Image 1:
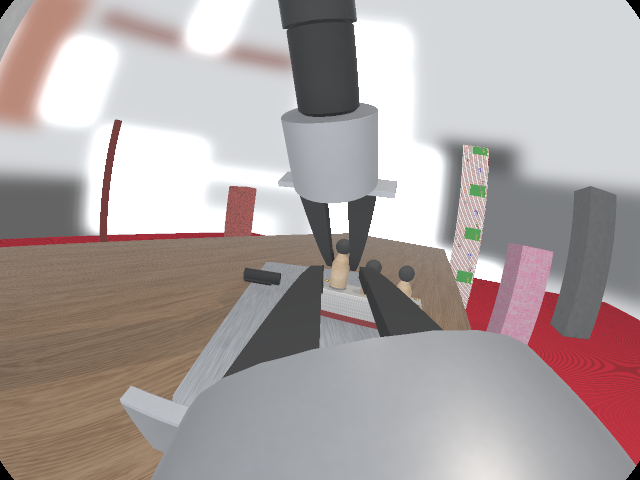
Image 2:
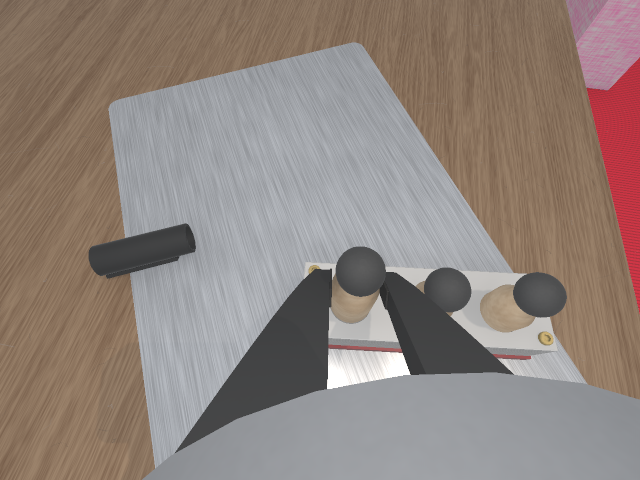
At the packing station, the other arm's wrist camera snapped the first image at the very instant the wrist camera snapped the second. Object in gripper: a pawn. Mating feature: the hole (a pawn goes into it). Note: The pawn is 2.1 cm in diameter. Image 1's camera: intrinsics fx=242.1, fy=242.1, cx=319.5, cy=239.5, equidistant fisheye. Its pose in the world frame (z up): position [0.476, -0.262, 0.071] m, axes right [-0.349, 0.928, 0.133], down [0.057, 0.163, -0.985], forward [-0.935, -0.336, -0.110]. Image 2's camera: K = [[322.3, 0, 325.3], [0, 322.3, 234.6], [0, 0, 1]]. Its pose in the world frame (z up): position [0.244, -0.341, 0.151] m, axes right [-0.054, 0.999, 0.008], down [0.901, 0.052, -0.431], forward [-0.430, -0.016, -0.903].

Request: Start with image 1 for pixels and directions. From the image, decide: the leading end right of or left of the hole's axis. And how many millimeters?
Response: 0 mm
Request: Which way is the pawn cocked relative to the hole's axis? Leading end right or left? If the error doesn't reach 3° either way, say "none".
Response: none
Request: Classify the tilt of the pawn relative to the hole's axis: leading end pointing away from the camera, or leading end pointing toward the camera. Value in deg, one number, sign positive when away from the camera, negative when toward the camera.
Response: 0
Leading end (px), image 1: (337, 286)
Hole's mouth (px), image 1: (337, 287)
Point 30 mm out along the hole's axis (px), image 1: (341, 263)
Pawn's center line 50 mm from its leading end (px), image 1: (344, 245)
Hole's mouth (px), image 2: (350, 302)
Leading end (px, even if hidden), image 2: (350, 302)
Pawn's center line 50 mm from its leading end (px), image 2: (361, 269)
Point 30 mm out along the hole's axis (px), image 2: (355, 286)
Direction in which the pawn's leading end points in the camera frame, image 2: [-0.01, 0.43, 0.90]
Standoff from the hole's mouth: 2 mm
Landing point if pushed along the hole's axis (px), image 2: (350, 302)
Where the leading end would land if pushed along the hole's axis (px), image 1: (337, 287)
